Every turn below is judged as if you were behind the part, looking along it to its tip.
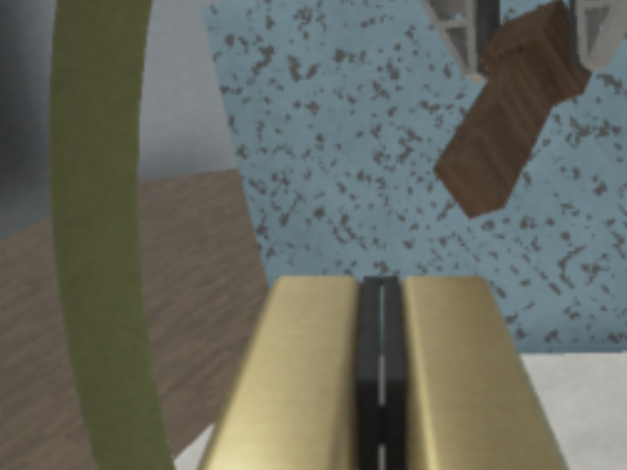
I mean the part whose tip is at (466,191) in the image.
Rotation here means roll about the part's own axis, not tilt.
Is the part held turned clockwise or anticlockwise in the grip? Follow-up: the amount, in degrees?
Clockwise, 16 degrees
